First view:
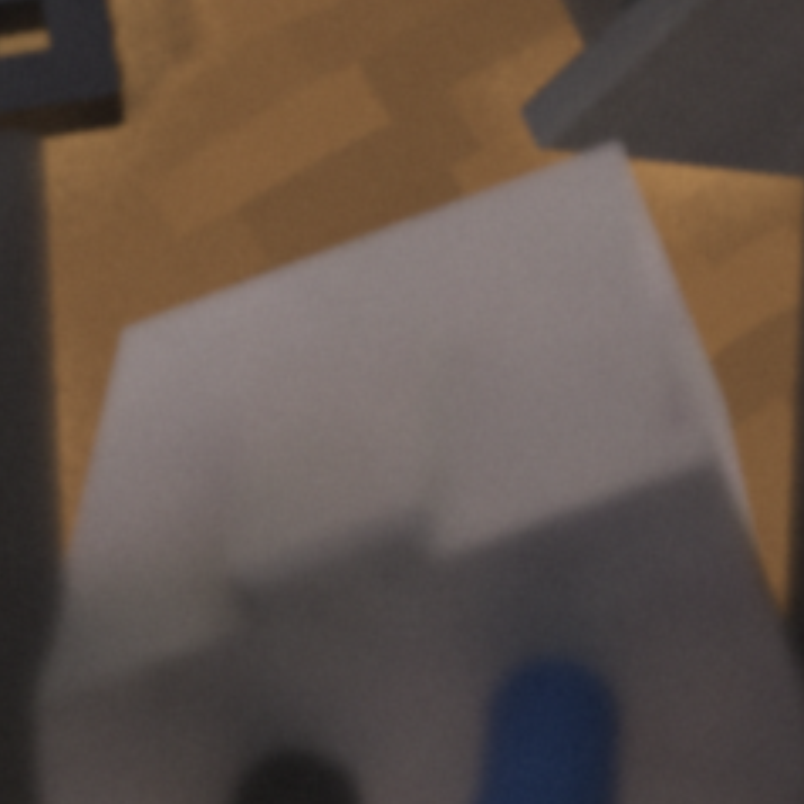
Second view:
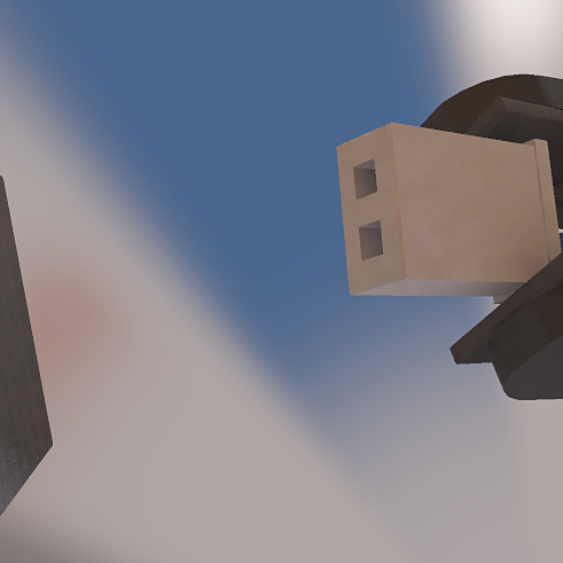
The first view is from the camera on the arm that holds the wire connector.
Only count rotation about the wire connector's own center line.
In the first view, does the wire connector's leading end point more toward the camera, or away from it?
Away

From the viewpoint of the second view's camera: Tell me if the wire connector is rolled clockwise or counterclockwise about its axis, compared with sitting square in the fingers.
Clockwise

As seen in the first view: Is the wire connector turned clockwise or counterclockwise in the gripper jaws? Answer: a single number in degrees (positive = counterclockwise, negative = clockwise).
22
